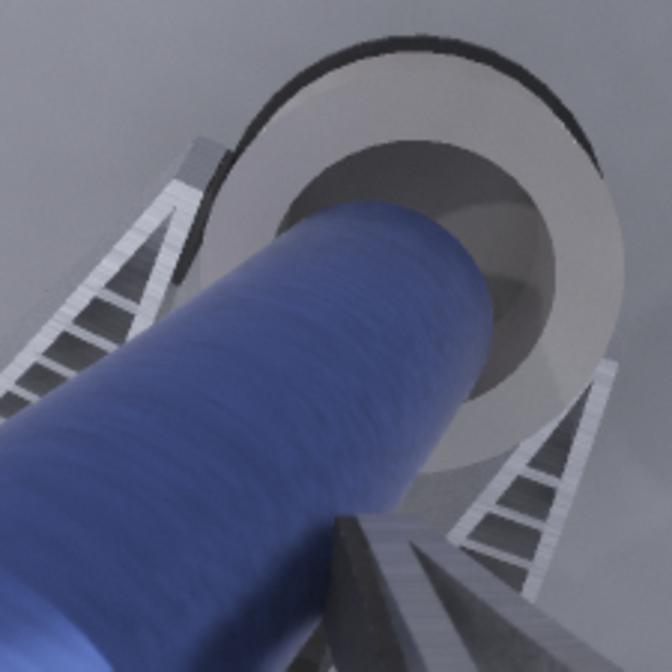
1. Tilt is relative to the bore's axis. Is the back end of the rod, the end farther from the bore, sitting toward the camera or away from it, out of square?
Away from it

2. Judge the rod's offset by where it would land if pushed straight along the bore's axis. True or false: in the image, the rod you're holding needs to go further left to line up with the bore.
False

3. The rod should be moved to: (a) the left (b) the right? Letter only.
b

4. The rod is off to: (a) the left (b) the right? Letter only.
a

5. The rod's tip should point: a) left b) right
a

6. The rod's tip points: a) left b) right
b

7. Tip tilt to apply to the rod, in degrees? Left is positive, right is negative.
+15.0°

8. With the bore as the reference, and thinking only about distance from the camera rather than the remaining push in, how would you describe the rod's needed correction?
Closer to the camera
